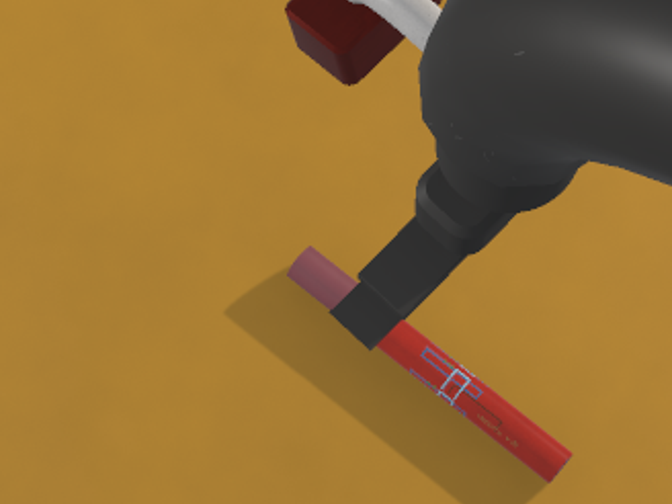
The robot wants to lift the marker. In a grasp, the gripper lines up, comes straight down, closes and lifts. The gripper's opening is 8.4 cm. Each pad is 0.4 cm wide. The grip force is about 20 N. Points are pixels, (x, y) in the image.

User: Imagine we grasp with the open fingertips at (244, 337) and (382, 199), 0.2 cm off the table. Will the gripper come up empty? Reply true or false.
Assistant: false
